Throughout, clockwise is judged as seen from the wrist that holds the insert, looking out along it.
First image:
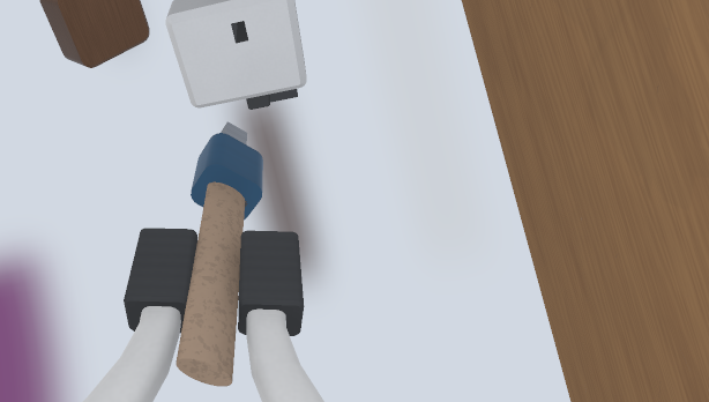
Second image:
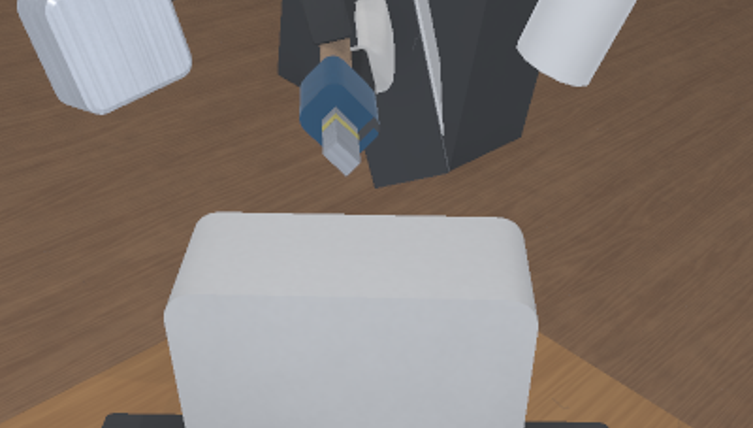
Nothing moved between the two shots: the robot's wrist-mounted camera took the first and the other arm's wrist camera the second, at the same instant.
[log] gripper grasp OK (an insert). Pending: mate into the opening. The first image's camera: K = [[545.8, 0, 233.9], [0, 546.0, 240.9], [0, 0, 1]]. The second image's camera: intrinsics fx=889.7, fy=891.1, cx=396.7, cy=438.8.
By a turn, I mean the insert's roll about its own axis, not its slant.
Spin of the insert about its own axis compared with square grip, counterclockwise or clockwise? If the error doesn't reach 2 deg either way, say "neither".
clockwise

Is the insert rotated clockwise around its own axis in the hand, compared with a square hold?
yes
